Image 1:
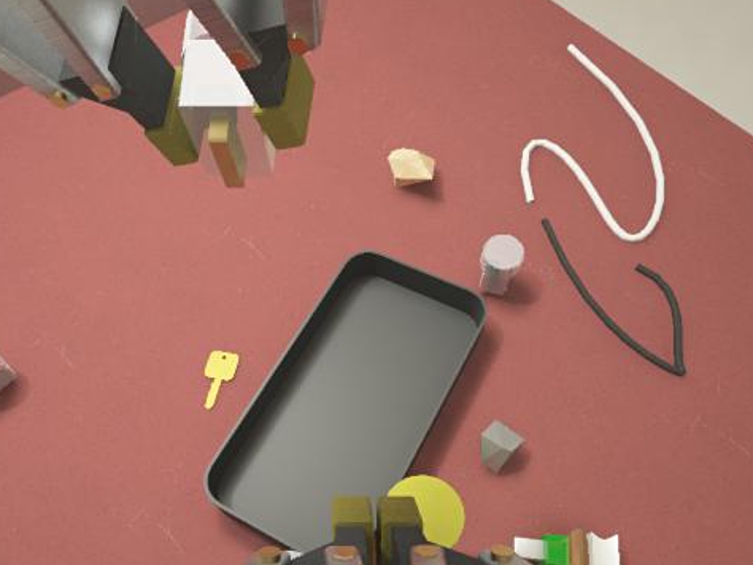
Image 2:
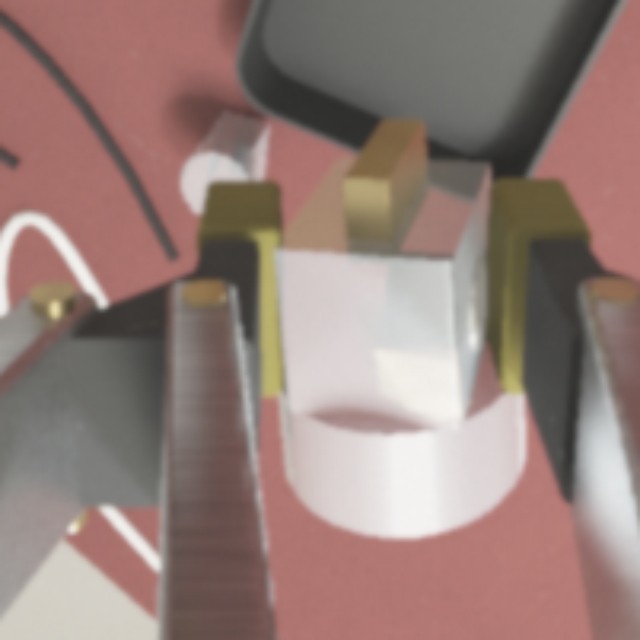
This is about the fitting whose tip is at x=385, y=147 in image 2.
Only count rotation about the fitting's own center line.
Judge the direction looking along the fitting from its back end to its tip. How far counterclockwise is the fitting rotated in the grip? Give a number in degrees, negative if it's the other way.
+18

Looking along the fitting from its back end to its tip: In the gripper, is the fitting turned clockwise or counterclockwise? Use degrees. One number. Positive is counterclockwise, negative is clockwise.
+18

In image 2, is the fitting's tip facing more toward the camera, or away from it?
toward

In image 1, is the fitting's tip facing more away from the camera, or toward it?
toward

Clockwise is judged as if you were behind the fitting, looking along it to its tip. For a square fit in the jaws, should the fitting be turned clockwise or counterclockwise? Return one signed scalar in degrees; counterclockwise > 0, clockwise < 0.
-18

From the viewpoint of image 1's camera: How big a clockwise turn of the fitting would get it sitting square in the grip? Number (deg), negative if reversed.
-18
